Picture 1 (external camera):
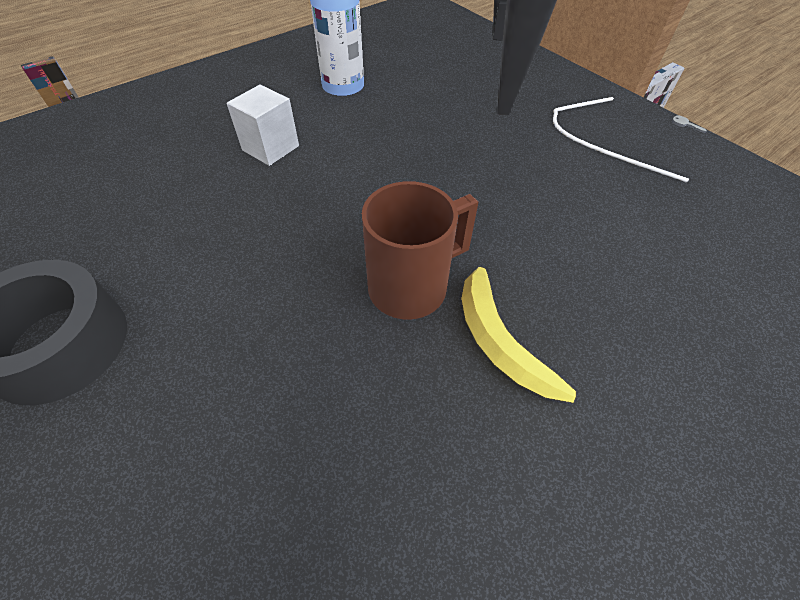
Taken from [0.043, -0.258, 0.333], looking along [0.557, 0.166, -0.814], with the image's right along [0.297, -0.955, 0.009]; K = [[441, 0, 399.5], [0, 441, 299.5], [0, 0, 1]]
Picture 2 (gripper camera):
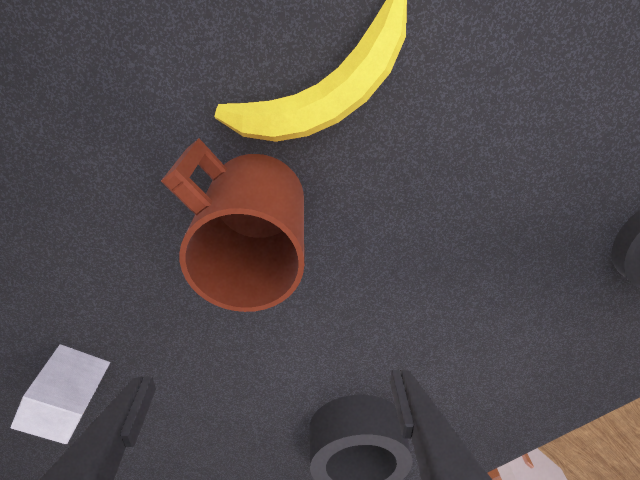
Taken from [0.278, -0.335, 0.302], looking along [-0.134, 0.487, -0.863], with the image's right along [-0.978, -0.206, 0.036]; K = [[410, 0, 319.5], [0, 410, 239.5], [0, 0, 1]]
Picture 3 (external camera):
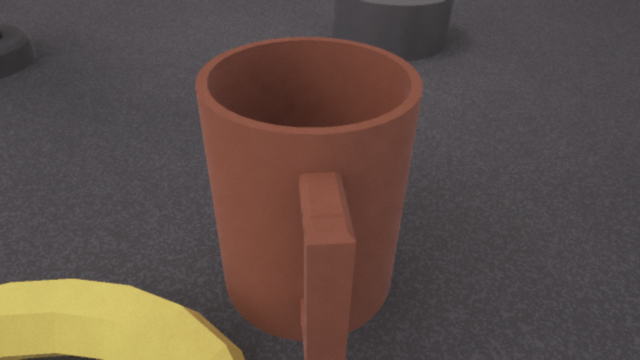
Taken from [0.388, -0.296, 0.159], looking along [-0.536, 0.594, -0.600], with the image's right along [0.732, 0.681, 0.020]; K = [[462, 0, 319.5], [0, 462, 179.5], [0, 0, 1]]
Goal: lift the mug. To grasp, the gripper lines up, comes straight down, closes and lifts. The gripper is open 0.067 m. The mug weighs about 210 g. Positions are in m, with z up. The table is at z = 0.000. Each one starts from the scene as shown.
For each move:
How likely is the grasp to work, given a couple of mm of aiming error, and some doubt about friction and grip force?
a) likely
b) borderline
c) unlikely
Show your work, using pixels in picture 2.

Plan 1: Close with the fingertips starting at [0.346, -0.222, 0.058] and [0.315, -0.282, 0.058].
Open fingertips: [161, 178] and [220, 91]
Their height above the table: 0.058 m
Way in: clear.
The fingers overlap it by 0.021 m from their tips.
They only catch its edge, so the first finger pushes it aside.
Answer: c

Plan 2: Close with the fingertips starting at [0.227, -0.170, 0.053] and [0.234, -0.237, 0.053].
Open fingertips: [329, 270] and [340, 186]
Their height above the table: 0.053 m
Way in: clear.
Between the pads: nothing. They close 0.018 m to the side of it.
Answer: c

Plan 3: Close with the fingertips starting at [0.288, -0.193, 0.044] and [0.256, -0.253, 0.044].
Open fingertips: [252, 223] and [311, 152]
Their height above the table: 0.044 m
Way in: clear.
The fingers overlap it by 0.050 m from their tips.
Width at the pads: 0.003 m
Once gripped, the pads press on it head-on.
Weight: about 210 g
Center of mass: [246, 216], 0.035 m horizontally from the middle of where it's gripped
The pads can hold that.
Answer: a
